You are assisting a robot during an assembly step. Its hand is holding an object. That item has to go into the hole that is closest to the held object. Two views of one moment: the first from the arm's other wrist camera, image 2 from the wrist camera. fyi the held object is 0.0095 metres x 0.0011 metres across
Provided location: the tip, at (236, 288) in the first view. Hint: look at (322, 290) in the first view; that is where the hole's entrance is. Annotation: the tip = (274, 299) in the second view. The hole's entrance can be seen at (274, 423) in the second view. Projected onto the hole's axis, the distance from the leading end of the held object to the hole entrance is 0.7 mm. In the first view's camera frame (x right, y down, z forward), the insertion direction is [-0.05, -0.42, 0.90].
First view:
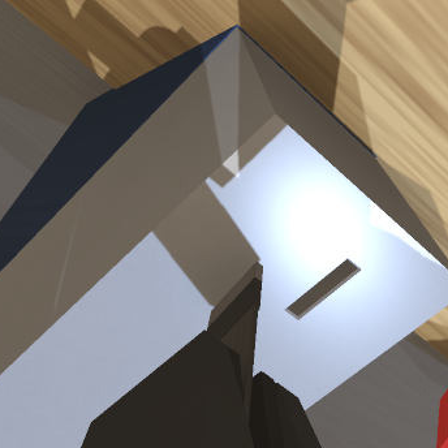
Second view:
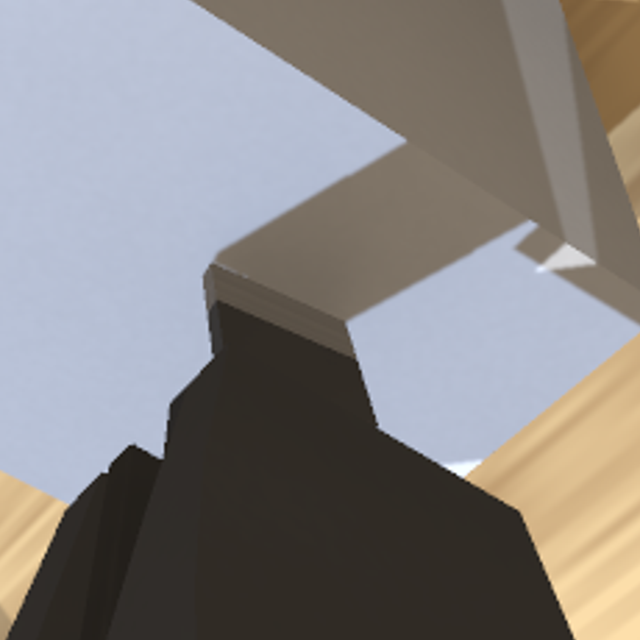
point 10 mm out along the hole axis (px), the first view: (343, 346)
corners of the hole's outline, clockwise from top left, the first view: (287, 309), (347, 260), (358, 269), (298, 318)
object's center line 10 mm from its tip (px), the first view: (229, 334)
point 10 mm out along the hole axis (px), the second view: (271, 562)
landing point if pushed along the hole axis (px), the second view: (275, 291)
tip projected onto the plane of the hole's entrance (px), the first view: (236, 285)

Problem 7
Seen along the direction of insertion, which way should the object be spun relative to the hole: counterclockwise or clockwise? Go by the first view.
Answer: It should be spun clockwise.

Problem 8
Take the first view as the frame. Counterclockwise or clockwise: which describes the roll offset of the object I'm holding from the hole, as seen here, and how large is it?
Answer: Counterclockwise, 7°.

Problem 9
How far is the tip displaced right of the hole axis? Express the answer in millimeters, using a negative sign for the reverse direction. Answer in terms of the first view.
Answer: -10.7

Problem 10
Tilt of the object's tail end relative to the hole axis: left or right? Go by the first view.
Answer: left

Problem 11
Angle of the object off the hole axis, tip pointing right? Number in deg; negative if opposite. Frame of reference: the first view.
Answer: 8

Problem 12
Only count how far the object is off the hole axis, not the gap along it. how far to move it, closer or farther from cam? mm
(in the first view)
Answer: farther, 4.2 mm

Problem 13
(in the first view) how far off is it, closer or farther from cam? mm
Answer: closer, 4.2 mm

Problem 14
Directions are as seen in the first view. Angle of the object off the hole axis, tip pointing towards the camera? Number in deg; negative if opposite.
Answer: -12

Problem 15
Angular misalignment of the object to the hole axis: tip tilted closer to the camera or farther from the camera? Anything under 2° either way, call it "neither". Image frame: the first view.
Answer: farther
